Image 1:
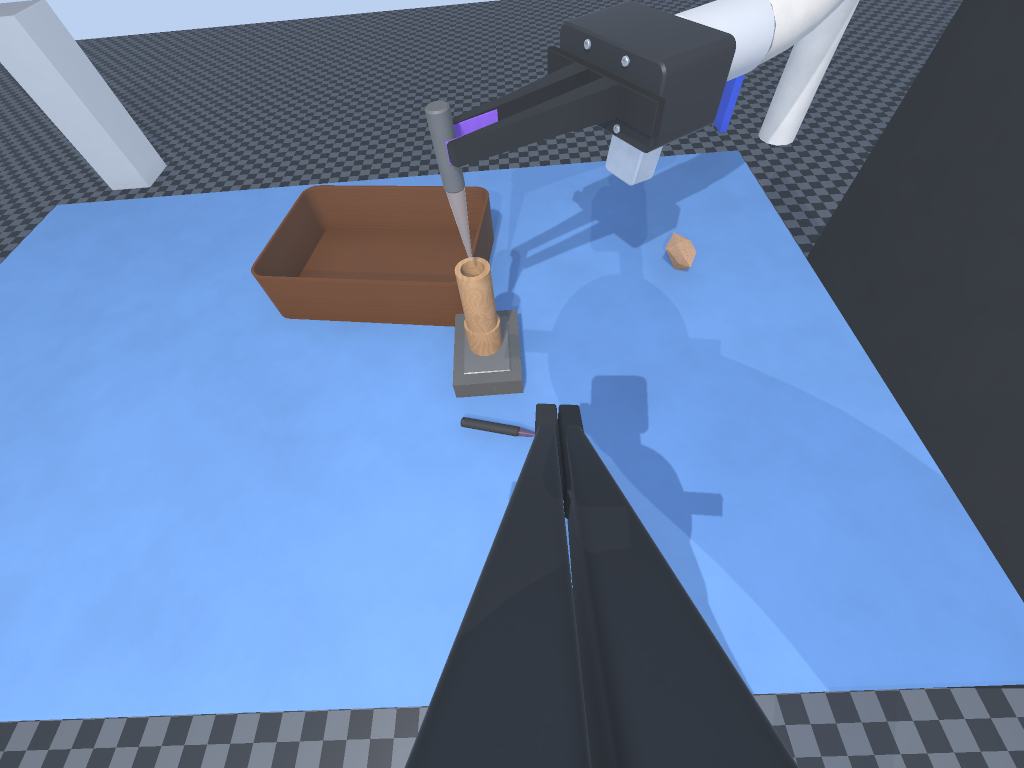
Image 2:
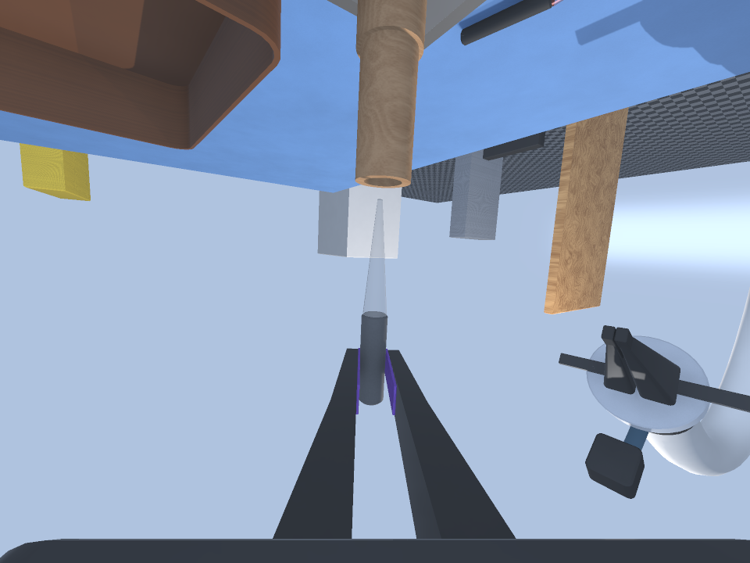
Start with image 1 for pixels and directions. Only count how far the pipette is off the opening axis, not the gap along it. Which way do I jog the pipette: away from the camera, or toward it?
toward
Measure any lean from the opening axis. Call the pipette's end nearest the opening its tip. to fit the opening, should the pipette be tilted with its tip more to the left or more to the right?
left
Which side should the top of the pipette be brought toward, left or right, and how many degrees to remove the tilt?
Right, 1.9°
